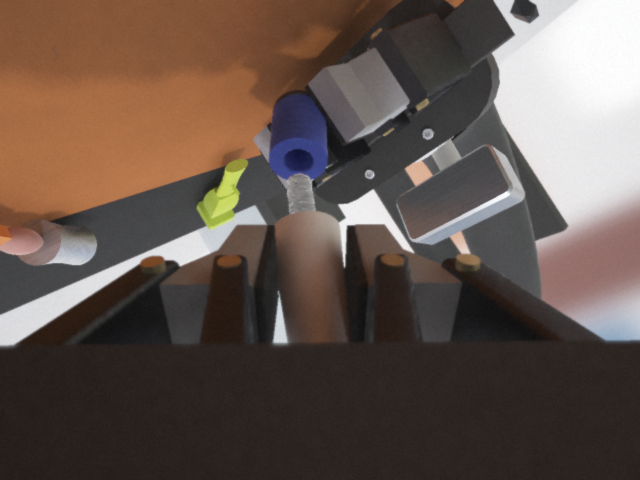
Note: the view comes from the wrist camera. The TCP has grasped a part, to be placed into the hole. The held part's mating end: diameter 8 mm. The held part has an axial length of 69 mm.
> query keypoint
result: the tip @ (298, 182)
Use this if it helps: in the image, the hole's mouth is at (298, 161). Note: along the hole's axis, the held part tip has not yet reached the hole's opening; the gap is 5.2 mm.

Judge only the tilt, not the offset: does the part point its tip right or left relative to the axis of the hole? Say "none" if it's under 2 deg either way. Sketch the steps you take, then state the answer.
Tip at (298, 182)
50 mm back along its center line: (318, 333)
If it were straight, that would be at (295, 335)
The difference has a component of 22.3 px right
At about 4.18 px/mm, that's 22.3 / 4.18 = 5.3 mm
Its back end leans asin(5.3 / 50) = 6° that way, so its tip points left
So: Left
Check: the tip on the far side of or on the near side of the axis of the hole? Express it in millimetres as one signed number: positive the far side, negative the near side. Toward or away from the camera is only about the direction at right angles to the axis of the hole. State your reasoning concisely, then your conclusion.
Tip at (298, 182), hole at (298, 161)
Gap along the axis ≈ 5.2 mm
Pushed straight in, it lands at (298, 170)
Its miss has a component of 8.8 px to the far side
Scale that way ≈ 2.3 px/mm
Offset = 8.8 / 2.3 = 3.8 mm
So: 3.8
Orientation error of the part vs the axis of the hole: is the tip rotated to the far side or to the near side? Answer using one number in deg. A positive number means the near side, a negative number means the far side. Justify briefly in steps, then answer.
If it were straight, the part would be seen about 46° from end-on
It's seen about 46° from end-on
Its back end leans 46 - 46 = 0°
So: 0
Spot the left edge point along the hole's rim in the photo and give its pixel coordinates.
(283, 160)
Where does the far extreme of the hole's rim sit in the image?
(298, 171)
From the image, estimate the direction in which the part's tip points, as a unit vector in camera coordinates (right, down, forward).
[-0.12, -0.81, 0.58]
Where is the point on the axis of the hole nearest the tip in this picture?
(298, 173)
